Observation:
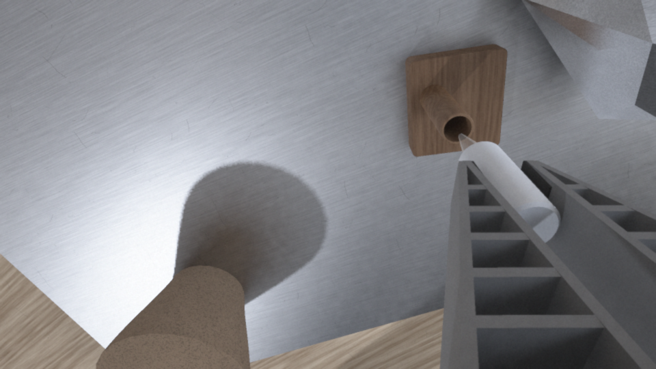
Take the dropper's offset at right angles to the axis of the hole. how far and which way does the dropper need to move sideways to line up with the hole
0.9 mm right
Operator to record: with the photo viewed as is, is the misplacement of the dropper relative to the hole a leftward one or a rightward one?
Leftward
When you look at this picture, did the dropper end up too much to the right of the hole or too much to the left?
left
